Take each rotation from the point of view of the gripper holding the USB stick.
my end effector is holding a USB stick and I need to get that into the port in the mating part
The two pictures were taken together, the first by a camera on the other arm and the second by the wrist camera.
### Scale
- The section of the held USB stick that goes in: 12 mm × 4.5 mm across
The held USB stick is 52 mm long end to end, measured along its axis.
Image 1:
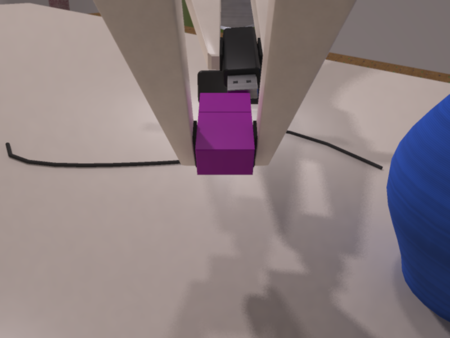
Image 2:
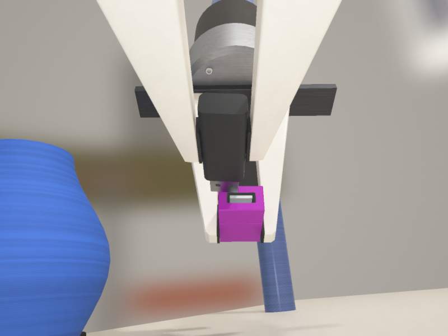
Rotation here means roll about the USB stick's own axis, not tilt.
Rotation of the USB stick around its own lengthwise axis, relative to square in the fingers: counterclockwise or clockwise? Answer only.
clockwise

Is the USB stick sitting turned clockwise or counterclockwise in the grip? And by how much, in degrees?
clockwise, 5°

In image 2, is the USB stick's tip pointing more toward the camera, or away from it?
away
